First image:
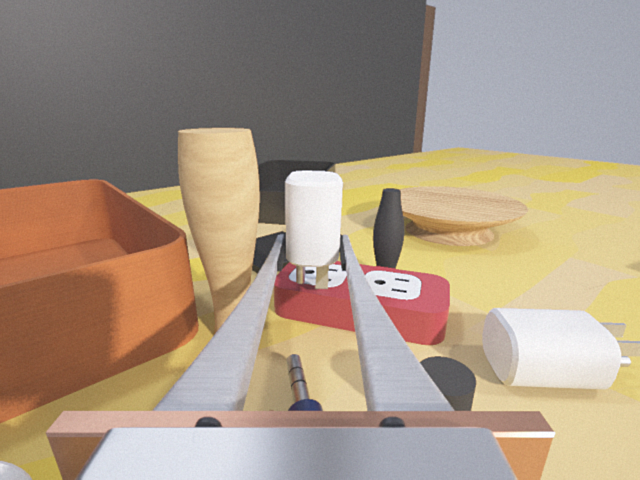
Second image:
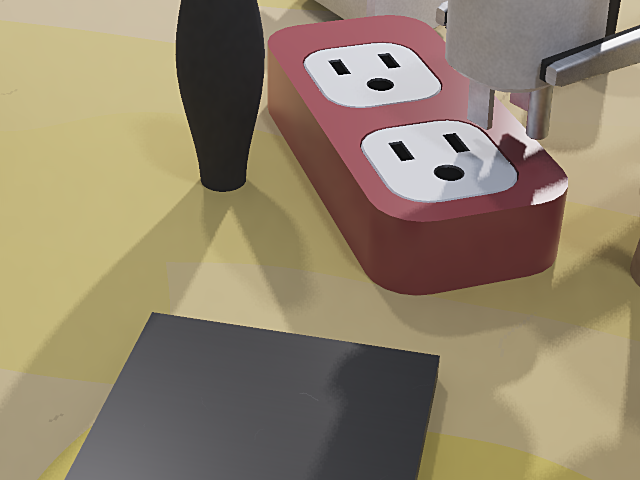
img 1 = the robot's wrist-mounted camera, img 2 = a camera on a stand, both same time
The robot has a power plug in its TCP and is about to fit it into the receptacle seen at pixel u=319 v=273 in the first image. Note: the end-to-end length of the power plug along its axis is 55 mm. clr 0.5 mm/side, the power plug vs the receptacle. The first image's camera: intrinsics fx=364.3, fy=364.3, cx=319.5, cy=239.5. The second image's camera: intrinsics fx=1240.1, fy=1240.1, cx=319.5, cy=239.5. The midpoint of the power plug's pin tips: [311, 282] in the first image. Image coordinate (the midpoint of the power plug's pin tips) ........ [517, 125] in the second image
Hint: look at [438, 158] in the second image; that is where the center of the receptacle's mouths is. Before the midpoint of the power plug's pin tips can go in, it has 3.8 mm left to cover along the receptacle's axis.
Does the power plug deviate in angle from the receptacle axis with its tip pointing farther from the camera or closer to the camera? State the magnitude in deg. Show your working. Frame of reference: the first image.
If it were straight, the power plug would be seen about 62° from end-on
It's seen about 64° from end-on
Its tail end leans 64 - 62 = 2° farther from the camera, so its tip points closer to the camera
Answer: 2° closer
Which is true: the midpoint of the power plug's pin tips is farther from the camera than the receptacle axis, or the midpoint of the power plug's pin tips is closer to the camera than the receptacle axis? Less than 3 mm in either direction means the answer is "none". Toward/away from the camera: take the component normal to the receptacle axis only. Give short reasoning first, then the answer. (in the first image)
The first image: tip at [311, 282], receptacle at [319, 273]
The second image: tip at [517, 125], receptacle at [438, 158]
Let g be the gap along the axis, d the offset away from the first image's camera, and s the offset to the right in the first image
s ≈ -4.0 mm
In the first image it looks -4.9 mm out along the axis: 0.9 g + 0.44 d = -4.9
In the second image it looks 8.6 mm out along the axis: 0.86 g - 0.36 d + 0.36 s = 8.6
Solving: g = 3.8 mm, d = -18.9 mm
Answer: Closer
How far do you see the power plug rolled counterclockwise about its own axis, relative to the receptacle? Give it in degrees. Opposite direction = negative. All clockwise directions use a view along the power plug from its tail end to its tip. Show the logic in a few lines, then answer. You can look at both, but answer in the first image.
Across its tip, its midline runs from [296, 282] to [327, 283]
Matched to the receptacle, that would run from [297, 280] to [326, 285]
So it's rolled about 18° counterclockwise
Answer: 18
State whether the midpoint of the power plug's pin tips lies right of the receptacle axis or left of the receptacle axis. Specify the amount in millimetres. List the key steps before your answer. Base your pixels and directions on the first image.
Tip at [311, 282], receptacle at [319, 273]
Gap along the axis ≈ 3.8 mm
Pushed straight in, it lands at [311, 289]
Its miss has a component of 7.4 px left
Scale that way ≈ 1.83 px/mm
Offset = 7.4 / 1.83 = 4.0 mm
Answer: 4.0 mm left
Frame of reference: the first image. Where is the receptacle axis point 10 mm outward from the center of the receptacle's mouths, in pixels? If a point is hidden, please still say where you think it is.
[319, 257]
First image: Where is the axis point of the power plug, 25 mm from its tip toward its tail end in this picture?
[312, 237]
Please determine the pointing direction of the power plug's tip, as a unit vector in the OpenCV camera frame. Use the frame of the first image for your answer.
[-0.03, 0.94, 0.34]
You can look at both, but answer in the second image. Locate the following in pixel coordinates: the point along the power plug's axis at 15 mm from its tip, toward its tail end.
[522, 62]
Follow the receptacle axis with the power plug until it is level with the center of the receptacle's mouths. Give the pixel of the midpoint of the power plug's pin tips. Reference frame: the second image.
[515, 140]
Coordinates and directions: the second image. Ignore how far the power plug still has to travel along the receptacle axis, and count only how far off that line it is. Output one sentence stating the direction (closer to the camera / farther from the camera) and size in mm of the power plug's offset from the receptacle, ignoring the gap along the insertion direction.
The power plug is 11.0 mm farther from the camera.
